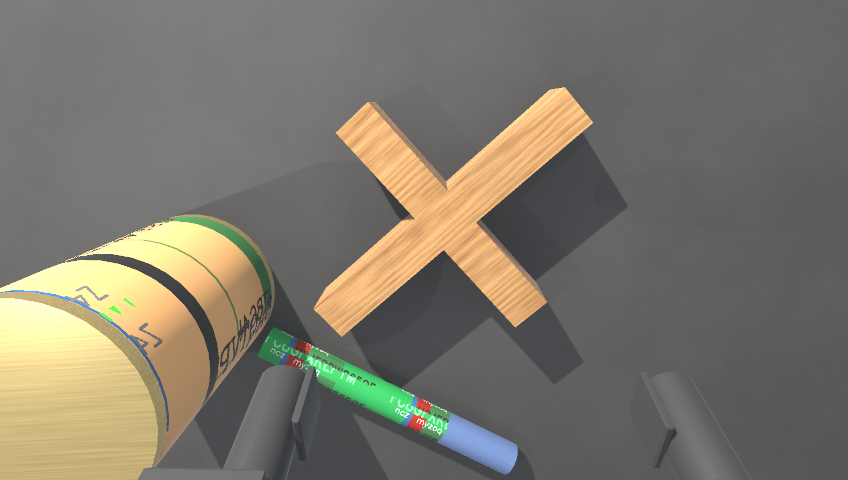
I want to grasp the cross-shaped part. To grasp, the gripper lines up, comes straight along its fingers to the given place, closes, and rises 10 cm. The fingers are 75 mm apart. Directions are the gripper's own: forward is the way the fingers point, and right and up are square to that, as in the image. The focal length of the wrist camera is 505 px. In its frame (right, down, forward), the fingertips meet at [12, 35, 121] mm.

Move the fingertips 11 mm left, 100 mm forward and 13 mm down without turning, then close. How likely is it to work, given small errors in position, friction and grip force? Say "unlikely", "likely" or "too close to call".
unlikely
